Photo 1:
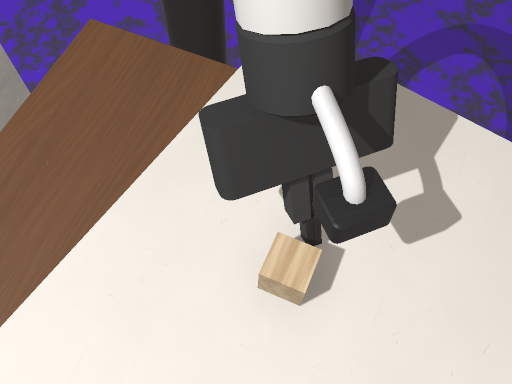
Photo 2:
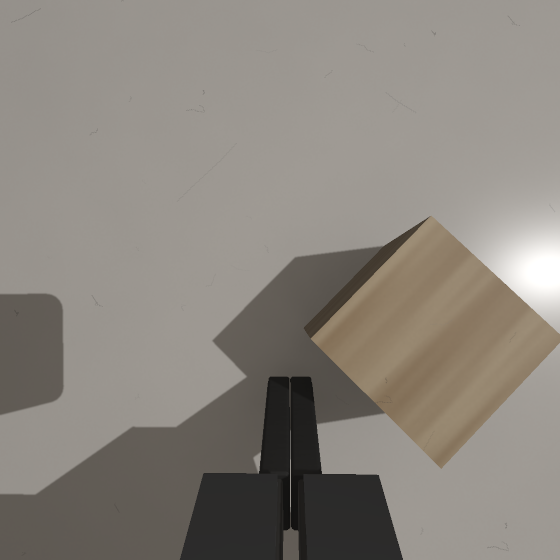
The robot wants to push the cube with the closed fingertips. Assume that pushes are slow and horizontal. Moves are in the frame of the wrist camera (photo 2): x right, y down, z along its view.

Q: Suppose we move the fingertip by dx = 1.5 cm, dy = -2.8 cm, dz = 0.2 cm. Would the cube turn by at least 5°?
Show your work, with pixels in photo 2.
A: The push goes from [290, 399] to [337, 308].
In photo 2, it goes mostly up.
The center of mass is at [406, 332]. Projected to the push's height, it's at [391, 328].
The push's line passes left of the center of mass.
Pushing up, left of the center of mass, turns it clockwise.
Answer: Yes.
